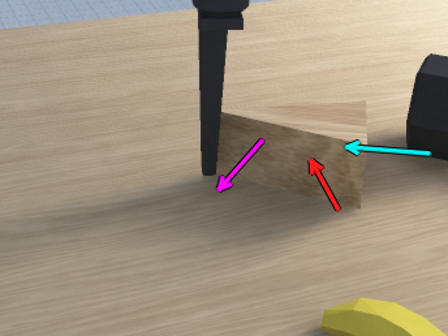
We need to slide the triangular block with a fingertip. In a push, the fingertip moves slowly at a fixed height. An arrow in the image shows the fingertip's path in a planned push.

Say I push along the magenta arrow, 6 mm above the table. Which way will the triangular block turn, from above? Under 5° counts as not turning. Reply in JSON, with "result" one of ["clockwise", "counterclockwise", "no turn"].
{"result": "counterclockwise"}
